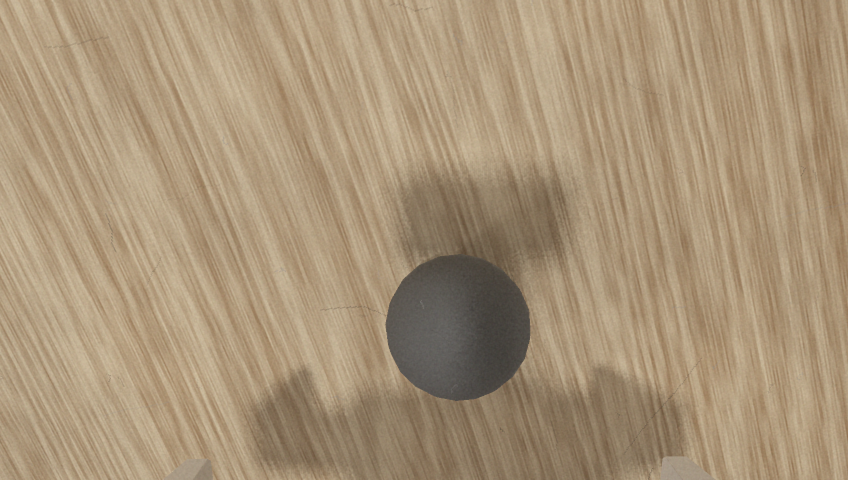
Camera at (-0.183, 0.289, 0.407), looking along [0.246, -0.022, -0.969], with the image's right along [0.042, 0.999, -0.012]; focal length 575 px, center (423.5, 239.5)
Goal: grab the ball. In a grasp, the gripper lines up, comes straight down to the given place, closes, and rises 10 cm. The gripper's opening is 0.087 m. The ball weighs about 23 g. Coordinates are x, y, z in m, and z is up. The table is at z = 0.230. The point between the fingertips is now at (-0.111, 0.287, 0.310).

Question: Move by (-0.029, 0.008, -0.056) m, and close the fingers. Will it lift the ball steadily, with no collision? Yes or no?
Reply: No
